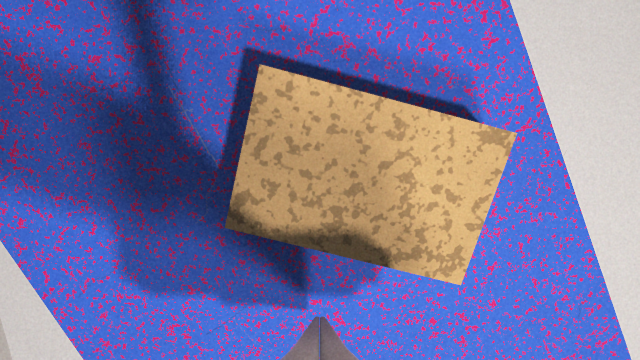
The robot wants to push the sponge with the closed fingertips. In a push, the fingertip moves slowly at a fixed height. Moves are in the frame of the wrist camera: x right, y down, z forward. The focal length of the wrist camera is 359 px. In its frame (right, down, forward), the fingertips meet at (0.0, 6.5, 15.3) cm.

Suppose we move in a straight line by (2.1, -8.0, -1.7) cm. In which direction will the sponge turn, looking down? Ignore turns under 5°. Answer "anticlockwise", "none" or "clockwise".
none

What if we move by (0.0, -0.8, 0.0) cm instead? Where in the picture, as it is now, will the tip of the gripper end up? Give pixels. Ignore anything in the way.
(319, 315)

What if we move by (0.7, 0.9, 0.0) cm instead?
(337, 355)
